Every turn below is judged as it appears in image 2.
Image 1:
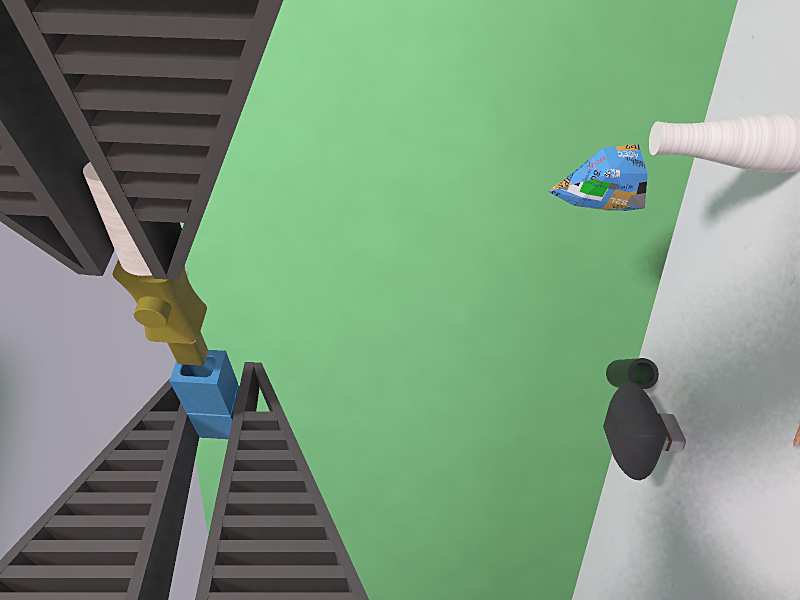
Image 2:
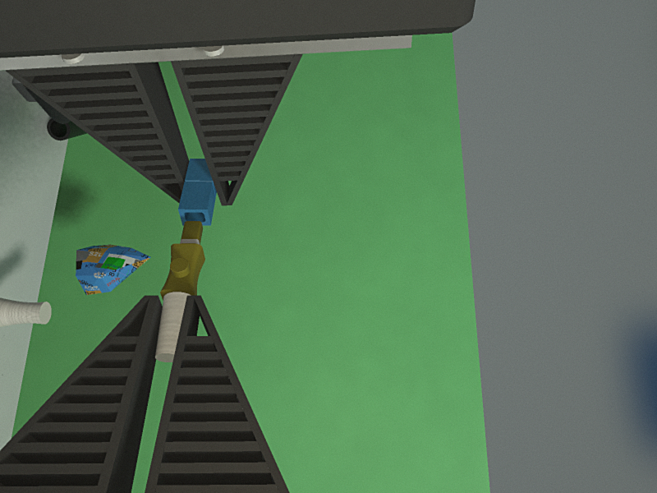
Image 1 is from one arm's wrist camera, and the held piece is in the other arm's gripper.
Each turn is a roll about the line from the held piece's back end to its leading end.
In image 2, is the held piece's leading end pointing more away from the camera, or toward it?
away

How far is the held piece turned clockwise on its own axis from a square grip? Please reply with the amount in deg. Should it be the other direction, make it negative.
0
